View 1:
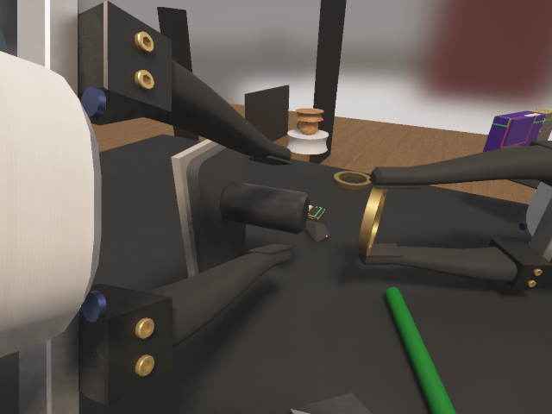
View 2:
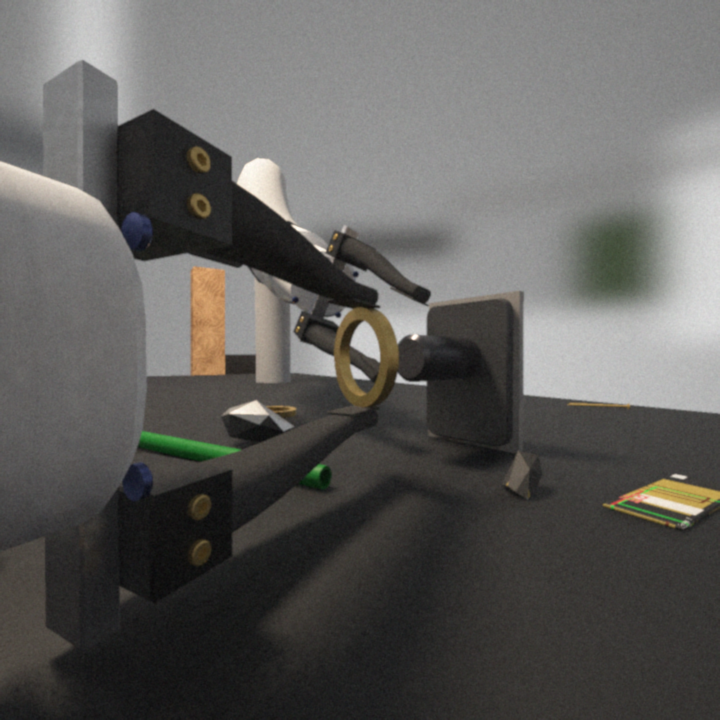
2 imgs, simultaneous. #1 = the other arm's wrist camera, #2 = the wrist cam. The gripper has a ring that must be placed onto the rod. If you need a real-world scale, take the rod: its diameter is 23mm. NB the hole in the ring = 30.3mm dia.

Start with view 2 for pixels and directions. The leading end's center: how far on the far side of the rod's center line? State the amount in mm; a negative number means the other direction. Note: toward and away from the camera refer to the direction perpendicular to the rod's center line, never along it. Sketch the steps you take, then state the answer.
View 2: leading end at [368, 357], rod at [408, 358]
View 1: leading end at [367, 217], rod at [305, 214]
Let g be the gap along the axis, d the offset away from view 2's camera, and s the offset downward in view 2
s ≈ -0.4 mm
In view 2 it looks 16.1 mm out along the axis: 0.67 g + 0.74 d = 16.1
In view 1 it looks 32.8 mm out along the axis: 0.98 g - 0.16 d + 0.09 s = 32.8
Solving: g = 32.3 mm, d = -7.5 mm
Answer: -7.5

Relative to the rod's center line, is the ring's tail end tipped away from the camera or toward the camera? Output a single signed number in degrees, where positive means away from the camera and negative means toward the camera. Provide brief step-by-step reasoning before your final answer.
If it were straight, the ring would be seen about 48° from end-on
It's seen about 56° from end-on
Its tail end leans 56 - 48 = 8° away from the camera, so its leading end points toward the camera
Answer: 8

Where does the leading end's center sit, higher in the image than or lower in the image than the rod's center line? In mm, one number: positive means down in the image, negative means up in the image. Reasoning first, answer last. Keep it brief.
Leading end at [368, 357], rod at [408, 358]
Gap along the axis ≈ 32.3 mm
Pushed straight on, it lands at [420, 357]
Its miss has a component of 1.0 px up in the image
Scale that way ≈ 2.13 px/mm
Offset = 1.0 / 2.13 = 0.5 mm
Answer: -0.5

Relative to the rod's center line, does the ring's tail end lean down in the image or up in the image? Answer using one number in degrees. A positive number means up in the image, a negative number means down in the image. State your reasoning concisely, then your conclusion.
Leading end at [368, 357]
10 mm back along its center line: [347, 357]
If it were straight, that would be at [349, 357]
The difference has a component of 0.6 px down in the image
At about 2.55 px/mm, that's 0.6 / 2.55 = 0.2 mm
Its tail end leans asin(0.2 / 10) = 1° that way, so its leading end points up in the image
Answer: -1

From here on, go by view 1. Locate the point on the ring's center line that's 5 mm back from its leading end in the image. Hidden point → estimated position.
[377, 220]

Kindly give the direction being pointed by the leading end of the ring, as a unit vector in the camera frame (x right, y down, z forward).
[-0.89, -0.25, 0.38]

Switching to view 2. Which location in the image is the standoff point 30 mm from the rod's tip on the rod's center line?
[361, 358]

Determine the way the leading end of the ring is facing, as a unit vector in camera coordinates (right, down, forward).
[0.84, -0.03, 0.54]

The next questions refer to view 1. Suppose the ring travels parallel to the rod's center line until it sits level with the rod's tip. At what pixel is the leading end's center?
[308, 207]
